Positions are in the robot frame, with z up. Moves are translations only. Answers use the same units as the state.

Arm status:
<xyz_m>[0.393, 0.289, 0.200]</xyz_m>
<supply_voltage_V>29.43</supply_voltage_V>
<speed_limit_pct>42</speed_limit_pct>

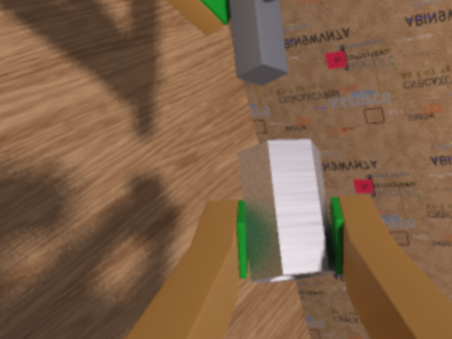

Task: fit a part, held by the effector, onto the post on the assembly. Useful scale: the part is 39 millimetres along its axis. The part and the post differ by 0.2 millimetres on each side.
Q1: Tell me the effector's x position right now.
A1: 0.393
